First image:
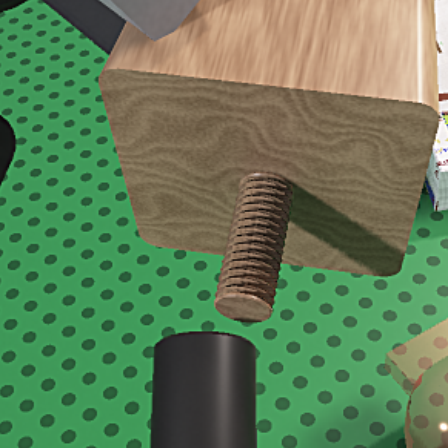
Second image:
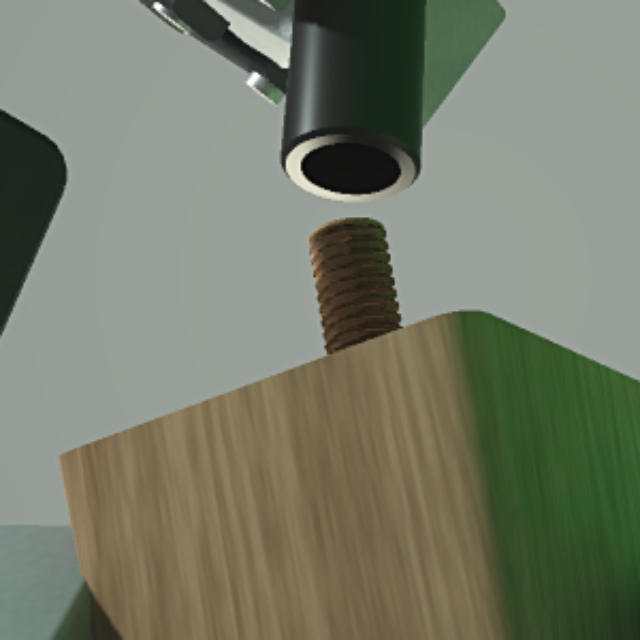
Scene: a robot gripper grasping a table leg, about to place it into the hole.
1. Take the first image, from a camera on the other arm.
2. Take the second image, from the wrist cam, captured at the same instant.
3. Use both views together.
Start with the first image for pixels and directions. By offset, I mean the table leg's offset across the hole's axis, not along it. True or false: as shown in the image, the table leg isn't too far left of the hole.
True
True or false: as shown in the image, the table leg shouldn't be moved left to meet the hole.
False
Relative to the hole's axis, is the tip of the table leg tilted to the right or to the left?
left
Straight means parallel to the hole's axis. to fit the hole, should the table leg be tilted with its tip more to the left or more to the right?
right
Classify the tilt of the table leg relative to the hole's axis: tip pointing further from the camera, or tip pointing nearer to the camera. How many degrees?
nearer, 7.1 deg
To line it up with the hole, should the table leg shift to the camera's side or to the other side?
the other side
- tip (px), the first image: [242, 310]
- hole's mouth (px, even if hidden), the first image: [205, 345]
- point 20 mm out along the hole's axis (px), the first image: [207, 167]
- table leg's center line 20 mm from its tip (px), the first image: [274, 148]
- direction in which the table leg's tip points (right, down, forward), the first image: [-0.17, 0.87, -0.47]
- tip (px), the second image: [346, 233]
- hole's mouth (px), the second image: [350, 169]
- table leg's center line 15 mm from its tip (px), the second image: [379, 426]
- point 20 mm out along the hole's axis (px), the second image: [334, 435]
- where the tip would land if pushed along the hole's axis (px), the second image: [348, 202]
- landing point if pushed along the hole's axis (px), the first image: [242, 336]
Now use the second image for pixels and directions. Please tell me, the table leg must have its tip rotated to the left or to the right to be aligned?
To the right.
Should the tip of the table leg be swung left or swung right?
It should be swung right.
